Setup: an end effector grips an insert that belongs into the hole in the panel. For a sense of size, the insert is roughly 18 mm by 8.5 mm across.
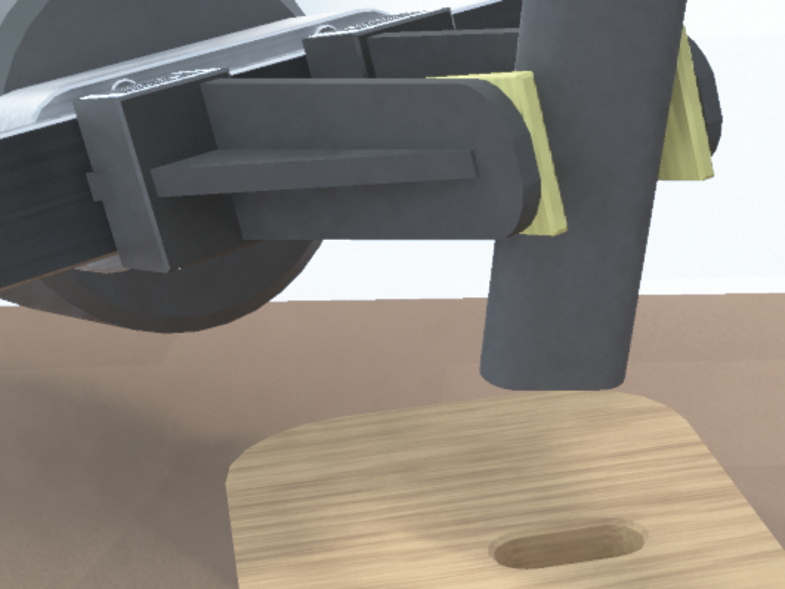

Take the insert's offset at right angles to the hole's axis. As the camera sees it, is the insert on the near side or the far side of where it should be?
the far side

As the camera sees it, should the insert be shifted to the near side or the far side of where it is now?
the near side

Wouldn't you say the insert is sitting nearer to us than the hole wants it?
No

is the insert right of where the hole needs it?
no

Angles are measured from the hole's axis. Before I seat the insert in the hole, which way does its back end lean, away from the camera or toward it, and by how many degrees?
Toward the camera, by 6 degrees.

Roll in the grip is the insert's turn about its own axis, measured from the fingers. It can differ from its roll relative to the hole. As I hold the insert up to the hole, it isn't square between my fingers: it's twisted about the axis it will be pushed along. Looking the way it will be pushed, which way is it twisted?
Clockwise

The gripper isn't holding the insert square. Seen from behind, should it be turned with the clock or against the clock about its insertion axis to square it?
It should be turned against the clock.

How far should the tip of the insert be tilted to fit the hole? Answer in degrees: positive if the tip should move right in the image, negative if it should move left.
+10°

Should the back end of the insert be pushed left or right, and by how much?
Left, 10°

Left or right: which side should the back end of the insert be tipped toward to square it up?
Left
